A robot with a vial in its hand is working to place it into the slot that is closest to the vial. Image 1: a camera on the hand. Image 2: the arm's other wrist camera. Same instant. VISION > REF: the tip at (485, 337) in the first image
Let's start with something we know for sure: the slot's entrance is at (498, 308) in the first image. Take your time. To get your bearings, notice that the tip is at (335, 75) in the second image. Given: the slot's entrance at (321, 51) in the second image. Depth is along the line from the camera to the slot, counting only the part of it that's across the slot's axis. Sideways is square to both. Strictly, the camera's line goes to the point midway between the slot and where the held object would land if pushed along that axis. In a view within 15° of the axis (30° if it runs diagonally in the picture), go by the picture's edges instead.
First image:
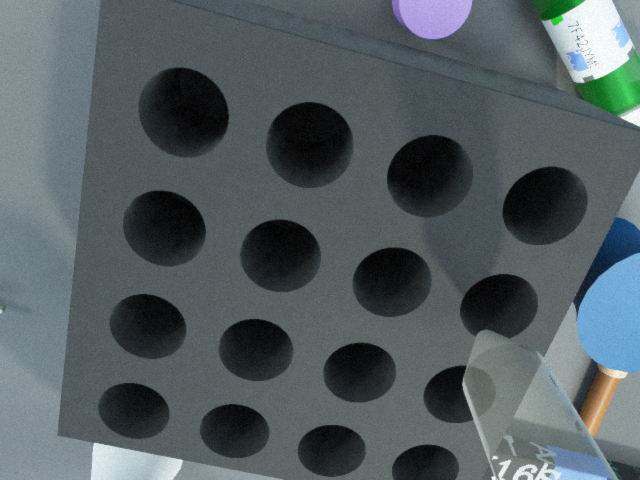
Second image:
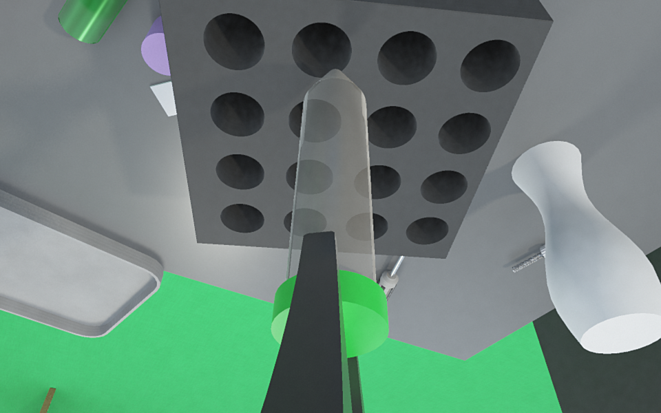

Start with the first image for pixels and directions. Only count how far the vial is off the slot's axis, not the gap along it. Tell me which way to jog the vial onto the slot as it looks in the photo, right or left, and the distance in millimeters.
Right, 7.4 millimeters
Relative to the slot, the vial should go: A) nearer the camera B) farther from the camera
A
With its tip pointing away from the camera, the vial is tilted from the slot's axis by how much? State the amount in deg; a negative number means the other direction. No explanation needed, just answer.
1
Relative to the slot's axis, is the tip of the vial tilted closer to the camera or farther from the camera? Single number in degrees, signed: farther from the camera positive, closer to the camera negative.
1
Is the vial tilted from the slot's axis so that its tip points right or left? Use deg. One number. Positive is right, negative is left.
0
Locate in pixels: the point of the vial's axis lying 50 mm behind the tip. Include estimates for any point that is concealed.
(546, 464)
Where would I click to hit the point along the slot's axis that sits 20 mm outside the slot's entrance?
(519, 346)
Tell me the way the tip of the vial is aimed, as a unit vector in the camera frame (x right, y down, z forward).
[0.00, -0.39, 0.92]
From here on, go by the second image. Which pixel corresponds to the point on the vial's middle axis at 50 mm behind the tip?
(333, 159)
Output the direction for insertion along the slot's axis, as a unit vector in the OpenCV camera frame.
[0.00, -0.72, 0.69]
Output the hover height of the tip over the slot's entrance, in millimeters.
9.3 mm
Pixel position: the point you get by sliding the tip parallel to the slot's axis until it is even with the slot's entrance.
(335, 63)
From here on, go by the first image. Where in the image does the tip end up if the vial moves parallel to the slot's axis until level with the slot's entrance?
(477, 320)
